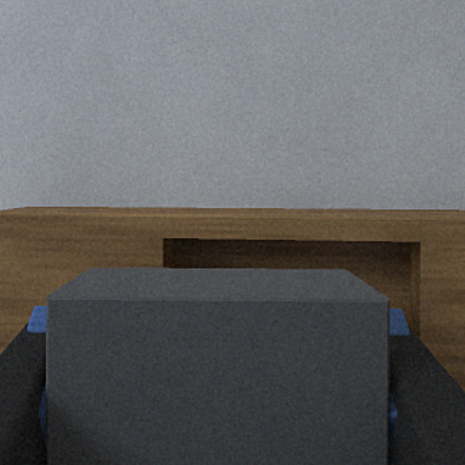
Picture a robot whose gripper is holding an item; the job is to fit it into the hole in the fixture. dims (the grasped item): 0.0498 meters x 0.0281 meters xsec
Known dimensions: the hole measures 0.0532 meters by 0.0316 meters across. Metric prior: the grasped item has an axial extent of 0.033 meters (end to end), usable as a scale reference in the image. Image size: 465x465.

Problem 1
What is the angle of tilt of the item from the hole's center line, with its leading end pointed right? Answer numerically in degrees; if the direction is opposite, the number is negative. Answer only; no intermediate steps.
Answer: -6.8
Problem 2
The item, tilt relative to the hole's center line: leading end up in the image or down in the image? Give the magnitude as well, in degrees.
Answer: 1.2° down
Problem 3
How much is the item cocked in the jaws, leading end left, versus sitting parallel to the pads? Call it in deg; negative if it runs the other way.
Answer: -0.1
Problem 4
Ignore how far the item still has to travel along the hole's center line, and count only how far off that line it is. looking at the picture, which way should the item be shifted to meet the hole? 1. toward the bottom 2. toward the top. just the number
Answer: 2
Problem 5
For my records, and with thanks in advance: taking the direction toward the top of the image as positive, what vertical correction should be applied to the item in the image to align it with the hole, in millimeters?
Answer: +3.0 mm
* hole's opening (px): (287, 315)
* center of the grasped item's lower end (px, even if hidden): (217, 339)
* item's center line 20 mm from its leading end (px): (217, 368)
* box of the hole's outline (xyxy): [162, 238, 420, 396]
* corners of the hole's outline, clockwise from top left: (162, 238), (420, 241), (419, 396), (162, 384)
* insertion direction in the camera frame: [0.14, -0.02, 0.99]
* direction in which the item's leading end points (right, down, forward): [0.02, 0.00, 1.00]
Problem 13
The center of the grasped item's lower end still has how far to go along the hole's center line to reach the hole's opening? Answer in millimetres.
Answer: Unclear from nearly end-on: about 0 to 12 mm. A look from the side would settle it.
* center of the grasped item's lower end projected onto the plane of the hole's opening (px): (223, 327)
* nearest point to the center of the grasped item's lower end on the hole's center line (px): (287, 326)
